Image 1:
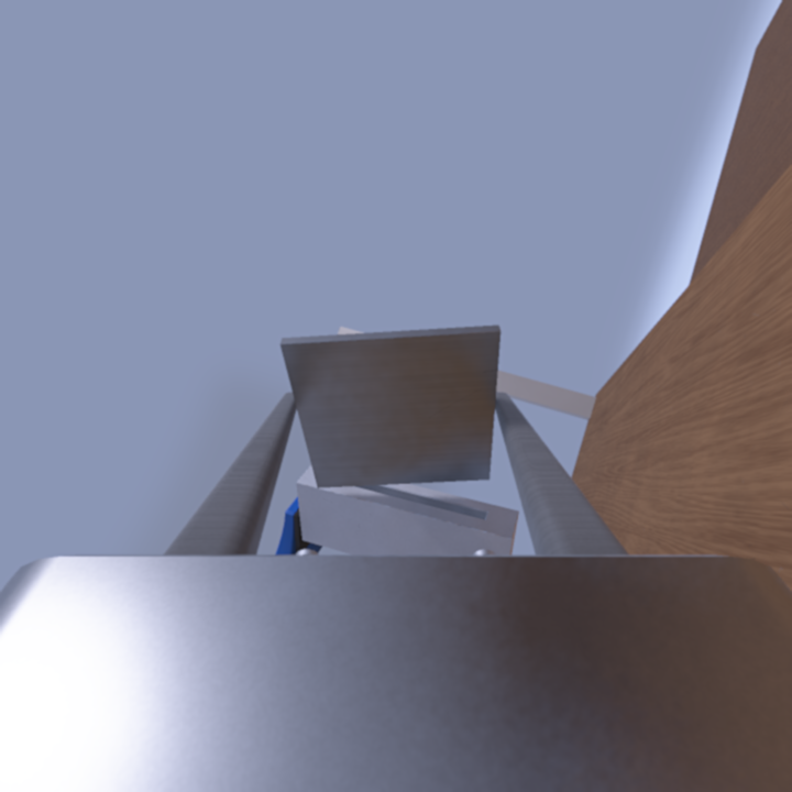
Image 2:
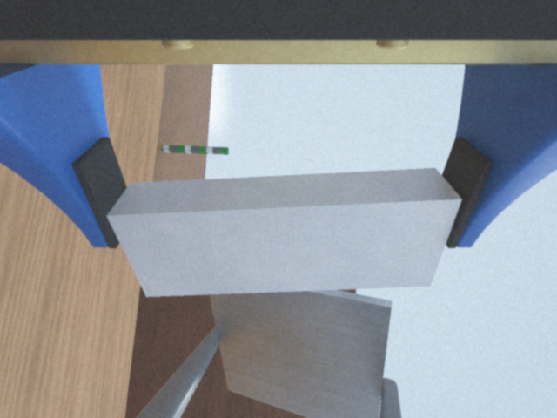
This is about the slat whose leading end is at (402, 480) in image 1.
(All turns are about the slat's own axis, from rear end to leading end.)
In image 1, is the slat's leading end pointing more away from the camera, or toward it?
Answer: away
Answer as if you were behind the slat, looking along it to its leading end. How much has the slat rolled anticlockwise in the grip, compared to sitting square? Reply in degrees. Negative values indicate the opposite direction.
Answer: 0
